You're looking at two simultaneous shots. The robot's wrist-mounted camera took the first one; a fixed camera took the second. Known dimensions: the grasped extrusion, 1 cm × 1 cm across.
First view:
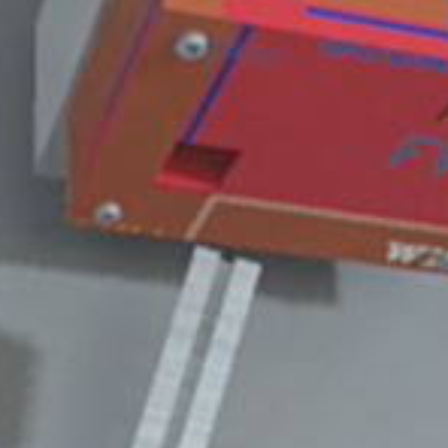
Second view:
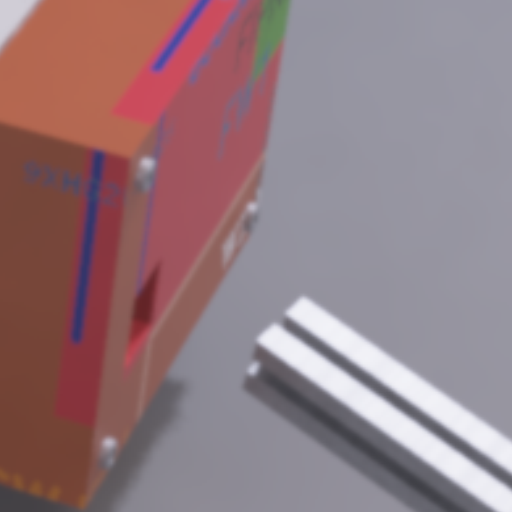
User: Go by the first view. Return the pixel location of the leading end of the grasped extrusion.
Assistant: (224,268)

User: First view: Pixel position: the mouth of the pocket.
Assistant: (198,166)

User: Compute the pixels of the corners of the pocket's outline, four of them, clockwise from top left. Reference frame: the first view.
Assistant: (176,141), (241,151), (218,188), (156,179)

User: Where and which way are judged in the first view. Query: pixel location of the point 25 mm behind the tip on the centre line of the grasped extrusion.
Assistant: (177,418)

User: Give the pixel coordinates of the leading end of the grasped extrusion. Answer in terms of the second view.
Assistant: (272,343)

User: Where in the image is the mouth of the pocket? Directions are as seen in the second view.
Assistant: (143,312)

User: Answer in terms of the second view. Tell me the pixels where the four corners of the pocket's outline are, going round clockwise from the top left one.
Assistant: (161,259), (151,324), (125,366), (134,300)

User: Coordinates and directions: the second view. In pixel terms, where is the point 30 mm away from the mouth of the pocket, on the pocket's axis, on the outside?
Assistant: (367,378)

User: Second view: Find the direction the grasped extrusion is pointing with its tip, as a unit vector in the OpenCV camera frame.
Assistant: [-0.76, -0.57, 0.33]

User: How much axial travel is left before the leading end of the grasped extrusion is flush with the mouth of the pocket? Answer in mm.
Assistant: 16.3 mm

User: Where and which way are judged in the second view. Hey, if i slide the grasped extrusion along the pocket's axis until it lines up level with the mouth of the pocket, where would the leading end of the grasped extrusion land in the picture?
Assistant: (152,308)

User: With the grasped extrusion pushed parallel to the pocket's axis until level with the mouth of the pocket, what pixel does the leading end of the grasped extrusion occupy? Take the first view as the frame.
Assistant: (220,177)

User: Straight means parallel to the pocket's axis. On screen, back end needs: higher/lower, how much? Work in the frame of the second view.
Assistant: Higher, 18.5°

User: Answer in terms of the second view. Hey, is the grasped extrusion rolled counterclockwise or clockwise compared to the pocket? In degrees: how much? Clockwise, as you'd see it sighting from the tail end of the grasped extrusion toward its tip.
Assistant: counterclockwise, 11.6 degrees

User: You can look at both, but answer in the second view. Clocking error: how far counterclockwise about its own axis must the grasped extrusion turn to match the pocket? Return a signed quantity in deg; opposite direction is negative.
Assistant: -11.6

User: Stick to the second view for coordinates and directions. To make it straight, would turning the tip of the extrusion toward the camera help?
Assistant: Yes

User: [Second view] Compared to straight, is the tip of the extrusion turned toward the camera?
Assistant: No

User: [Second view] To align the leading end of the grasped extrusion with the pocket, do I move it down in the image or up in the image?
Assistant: down

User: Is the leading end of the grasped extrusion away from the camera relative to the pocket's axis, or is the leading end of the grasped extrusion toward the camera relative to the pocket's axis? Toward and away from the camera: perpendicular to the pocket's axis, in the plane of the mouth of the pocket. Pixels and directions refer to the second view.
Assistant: away

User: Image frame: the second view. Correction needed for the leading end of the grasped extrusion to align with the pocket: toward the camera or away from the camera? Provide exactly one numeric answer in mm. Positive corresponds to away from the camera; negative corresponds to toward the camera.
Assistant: -4.8

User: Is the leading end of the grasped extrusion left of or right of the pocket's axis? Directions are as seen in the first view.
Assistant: right

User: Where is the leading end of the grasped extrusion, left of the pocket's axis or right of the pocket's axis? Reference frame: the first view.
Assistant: right

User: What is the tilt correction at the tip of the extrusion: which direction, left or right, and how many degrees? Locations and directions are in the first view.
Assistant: Left, 18.3°

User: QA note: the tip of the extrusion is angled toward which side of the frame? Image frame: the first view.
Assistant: Right
